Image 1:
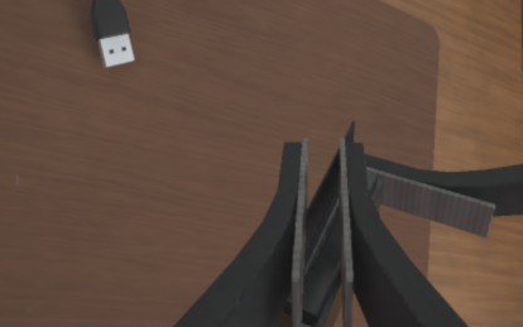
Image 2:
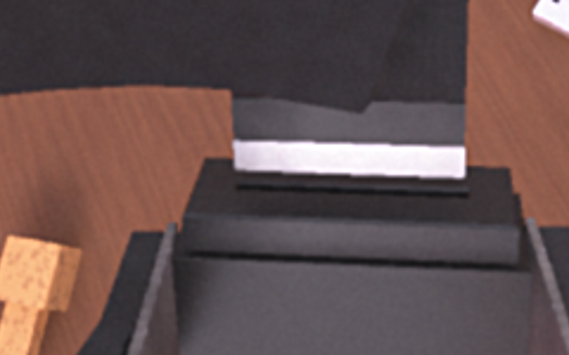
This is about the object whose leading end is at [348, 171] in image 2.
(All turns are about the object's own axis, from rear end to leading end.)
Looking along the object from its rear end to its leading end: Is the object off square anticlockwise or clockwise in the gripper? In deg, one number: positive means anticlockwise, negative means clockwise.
-25
